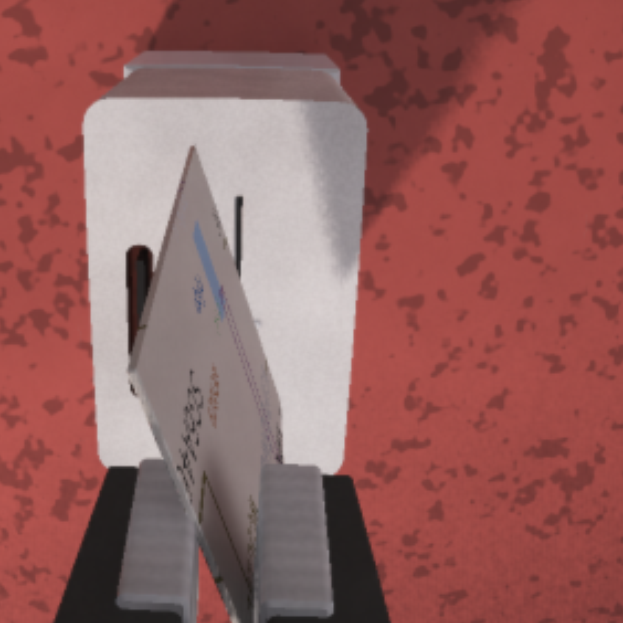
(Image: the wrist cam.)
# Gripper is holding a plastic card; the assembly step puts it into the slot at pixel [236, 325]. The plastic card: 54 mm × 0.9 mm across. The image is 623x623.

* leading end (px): (238, 281)
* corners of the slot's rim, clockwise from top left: (235, 201), (242, 201), (237, 438), (231, 438)
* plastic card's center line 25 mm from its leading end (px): (235, 339)
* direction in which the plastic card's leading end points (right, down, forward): [0.03, -0.52, 0.85]
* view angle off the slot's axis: 22°
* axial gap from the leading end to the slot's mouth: 13.0 mm
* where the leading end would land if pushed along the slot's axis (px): (239, 260)
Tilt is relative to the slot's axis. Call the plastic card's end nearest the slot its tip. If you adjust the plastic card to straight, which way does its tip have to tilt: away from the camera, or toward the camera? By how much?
Away from the camera, 3 degrees
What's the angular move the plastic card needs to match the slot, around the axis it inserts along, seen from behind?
18 degrees clockwise
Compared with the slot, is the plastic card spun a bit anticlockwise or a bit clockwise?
anticlockwise
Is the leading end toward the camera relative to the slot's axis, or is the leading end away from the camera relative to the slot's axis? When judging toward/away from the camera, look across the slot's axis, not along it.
toward
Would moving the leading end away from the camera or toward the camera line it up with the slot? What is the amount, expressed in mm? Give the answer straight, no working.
14.1 mm away
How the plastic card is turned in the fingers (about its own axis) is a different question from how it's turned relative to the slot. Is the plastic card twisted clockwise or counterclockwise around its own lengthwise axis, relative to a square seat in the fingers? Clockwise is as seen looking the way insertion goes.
counterclockwise
